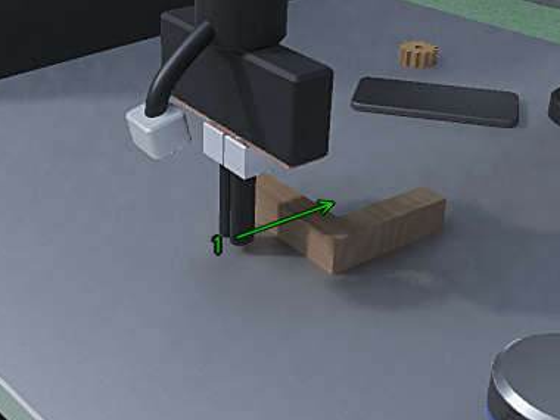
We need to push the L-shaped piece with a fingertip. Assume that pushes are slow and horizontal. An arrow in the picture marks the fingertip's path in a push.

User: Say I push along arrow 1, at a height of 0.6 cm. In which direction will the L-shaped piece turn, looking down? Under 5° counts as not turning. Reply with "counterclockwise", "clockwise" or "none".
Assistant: clockwise
